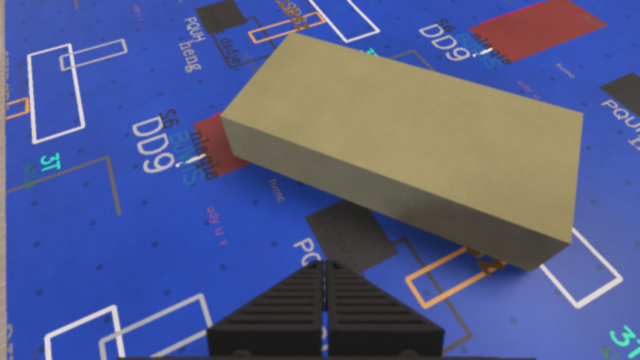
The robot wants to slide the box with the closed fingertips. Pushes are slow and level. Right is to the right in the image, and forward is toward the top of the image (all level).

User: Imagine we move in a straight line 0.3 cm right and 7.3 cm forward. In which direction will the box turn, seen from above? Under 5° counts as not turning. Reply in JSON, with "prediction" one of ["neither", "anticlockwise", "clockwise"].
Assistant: {"prediction": "clockwise"}

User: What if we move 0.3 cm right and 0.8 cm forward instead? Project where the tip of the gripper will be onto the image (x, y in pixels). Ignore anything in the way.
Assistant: (332, 245)

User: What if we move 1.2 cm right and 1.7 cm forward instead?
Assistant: (355, 222)
